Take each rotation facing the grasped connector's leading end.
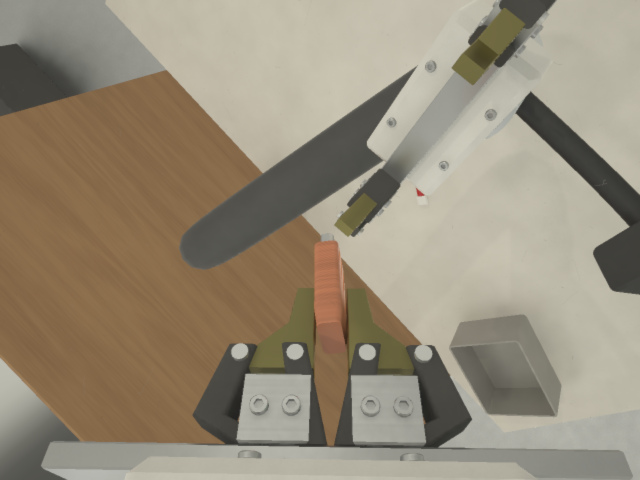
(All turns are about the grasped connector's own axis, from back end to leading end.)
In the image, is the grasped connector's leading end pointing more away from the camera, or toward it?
Away
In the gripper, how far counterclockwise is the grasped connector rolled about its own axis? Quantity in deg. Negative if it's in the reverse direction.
-8
